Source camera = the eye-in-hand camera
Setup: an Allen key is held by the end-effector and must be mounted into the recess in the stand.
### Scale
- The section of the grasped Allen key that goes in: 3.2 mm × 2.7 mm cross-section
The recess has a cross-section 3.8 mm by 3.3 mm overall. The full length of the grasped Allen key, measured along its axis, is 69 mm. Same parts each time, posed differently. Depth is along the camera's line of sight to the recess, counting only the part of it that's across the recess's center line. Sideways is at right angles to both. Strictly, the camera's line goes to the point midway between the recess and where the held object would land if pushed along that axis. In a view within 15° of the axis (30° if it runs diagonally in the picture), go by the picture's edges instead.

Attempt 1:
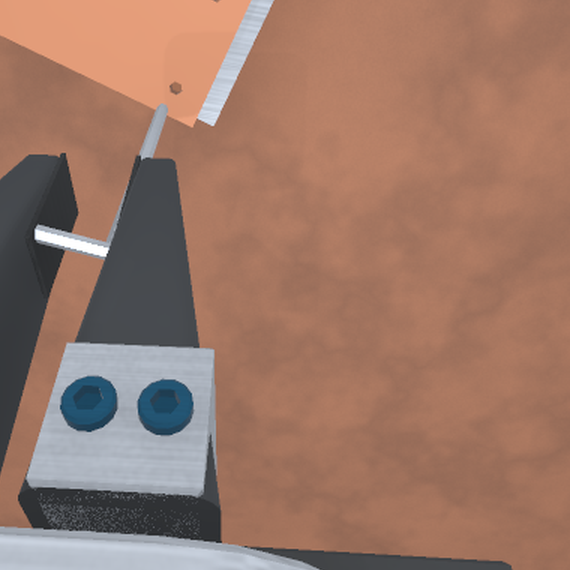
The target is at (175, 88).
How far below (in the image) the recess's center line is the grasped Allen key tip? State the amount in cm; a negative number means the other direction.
0.44
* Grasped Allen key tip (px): (162, 108)

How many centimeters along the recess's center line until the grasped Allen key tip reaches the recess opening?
Hard to tell when looking along the axis: about 0.00 to 1.30 cm. A side view would help.

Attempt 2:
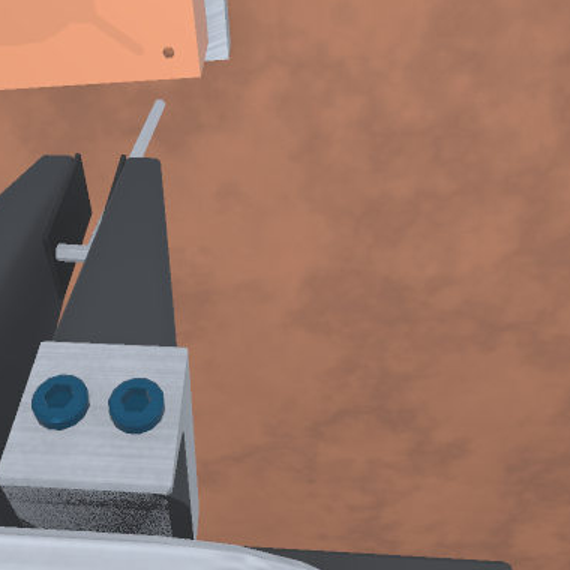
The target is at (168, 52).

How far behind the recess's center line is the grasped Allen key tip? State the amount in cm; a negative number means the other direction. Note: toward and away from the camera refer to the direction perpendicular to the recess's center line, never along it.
0.61
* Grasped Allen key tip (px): (159, 103)
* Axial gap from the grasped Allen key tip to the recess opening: 2.24 cm

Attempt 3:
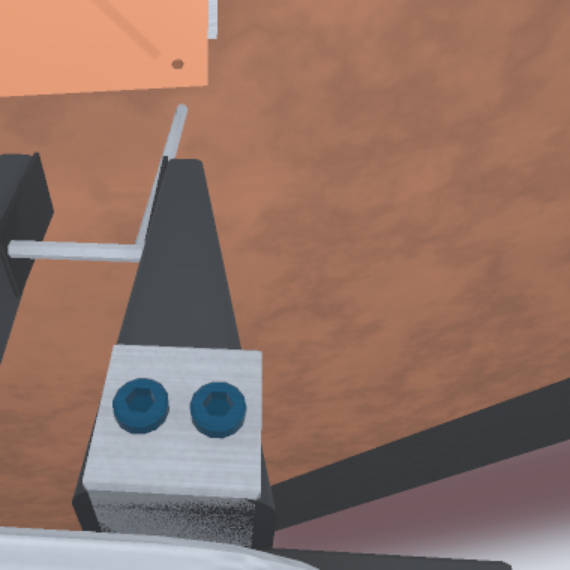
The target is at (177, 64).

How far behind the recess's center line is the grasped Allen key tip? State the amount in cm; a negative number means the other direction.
0.23
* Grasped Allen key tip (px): (182, 108)
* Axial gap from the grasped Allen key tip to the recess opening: 1.67 cm

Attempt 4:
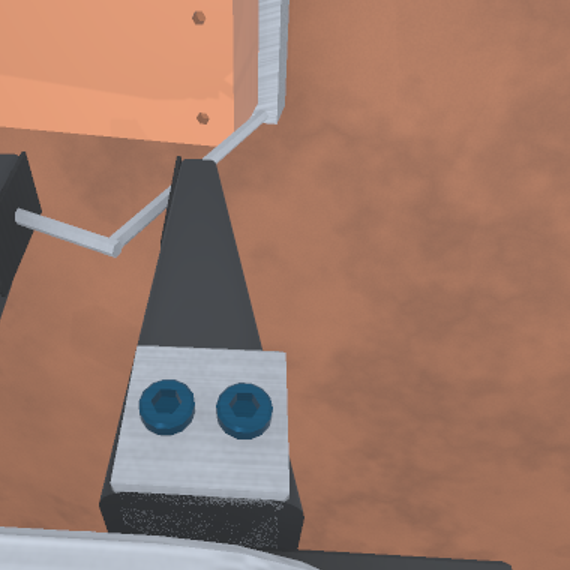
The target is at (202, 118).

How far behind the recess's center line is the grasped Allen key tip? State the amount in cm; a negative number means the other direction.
-1.05
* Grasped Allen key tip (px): (263, 114)
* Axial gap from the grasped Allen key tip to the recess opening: 0.05 cm

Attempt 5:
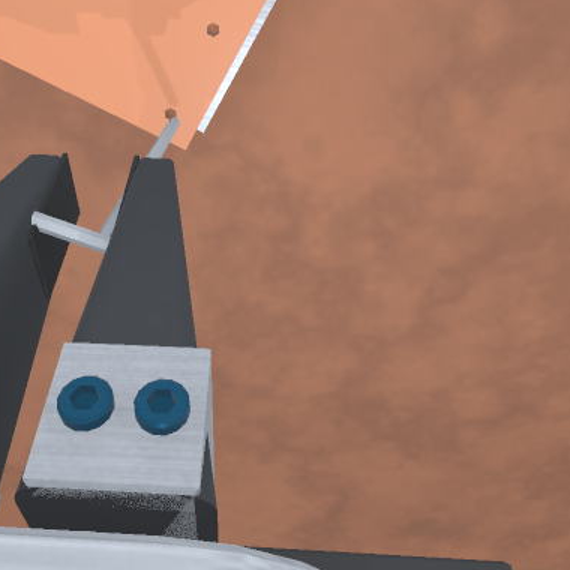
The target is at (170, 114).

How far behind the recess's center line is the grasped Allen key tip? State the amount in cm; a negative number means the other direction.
-0.10
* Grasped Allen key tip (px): (174, 122)
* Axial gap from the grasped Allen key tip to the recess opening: 0.69 cm

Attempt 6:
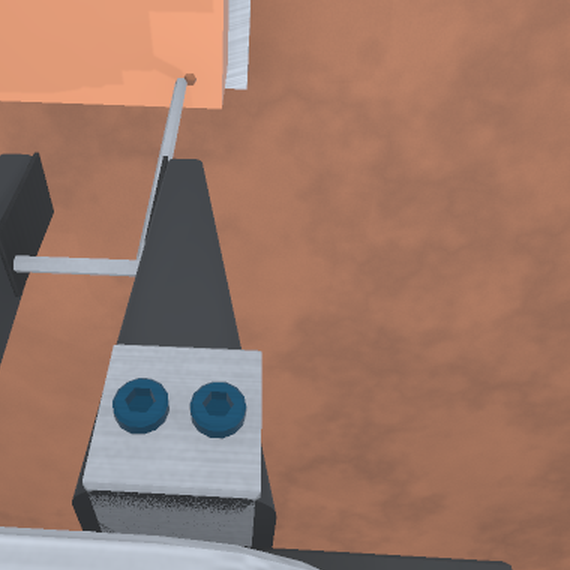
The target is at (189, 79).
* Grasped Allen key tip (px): (181, 82)
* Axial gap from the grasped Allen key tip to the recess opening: 0.28 cm

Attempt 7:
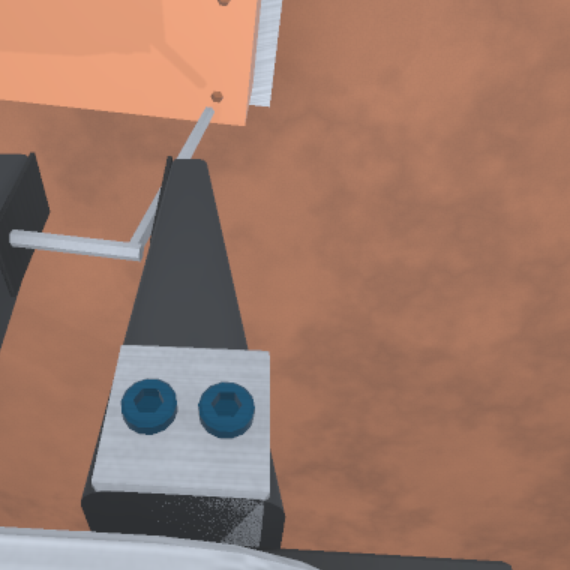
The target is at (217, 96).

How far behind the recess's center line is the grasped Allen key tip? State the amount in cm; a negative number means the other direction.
0.05
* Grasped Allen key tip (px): (209, 111)
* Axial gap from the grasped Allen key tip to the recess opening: 1.04 cm

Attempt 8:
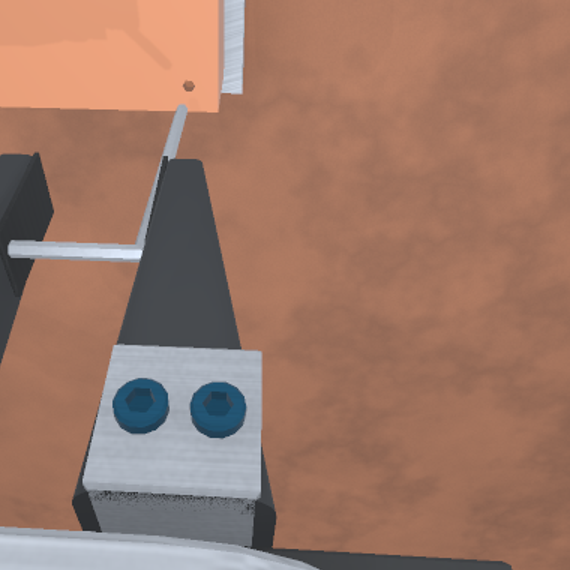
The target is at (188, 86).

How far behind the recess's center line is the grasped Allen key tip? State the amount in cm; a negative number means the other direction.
0.00
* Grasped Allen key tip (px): (182, 108)
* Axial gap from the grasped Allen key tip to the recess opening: 1.75 cm
